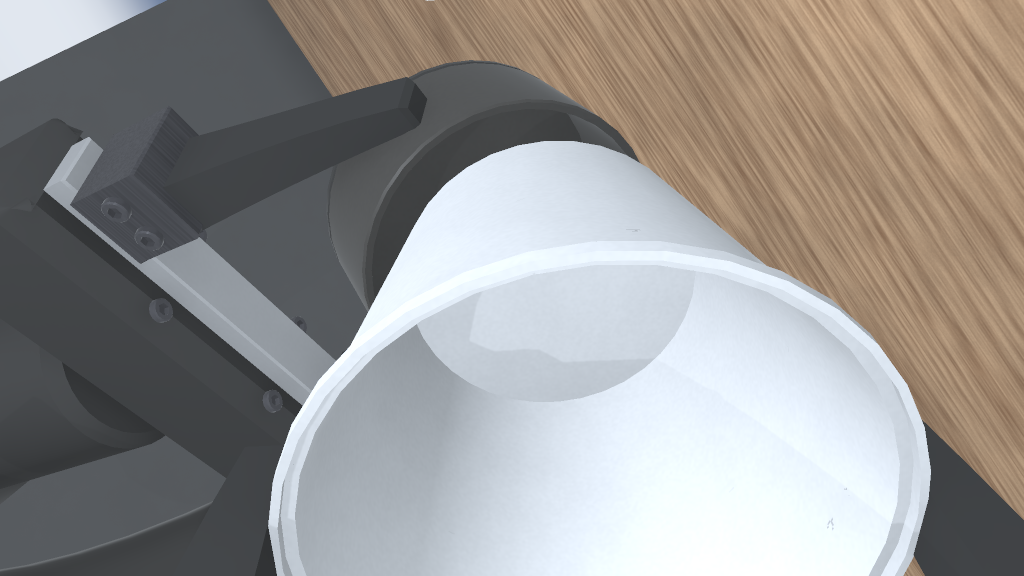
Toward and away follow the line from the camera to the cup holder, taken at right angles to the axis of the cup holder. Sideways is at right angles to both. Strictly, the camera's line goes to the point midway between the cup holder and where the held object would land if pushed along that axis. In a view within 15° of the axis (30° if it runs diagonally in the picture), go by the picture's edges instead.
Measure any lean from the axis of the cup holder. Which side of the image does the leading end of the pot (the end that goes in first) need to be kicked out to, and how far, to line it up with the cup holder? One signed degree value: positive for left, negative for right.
16°
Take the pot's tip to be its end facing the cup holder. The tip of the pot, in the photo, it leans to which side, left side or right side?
right
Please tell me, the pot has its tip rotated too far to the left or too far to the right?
Too far to the right.
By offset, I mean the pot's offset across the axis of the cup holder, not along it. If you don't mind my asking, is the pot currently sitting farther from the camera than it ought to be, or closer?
closer
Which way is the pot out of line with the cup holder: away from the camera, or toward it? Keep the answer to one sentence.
It is out of line toward the camera.
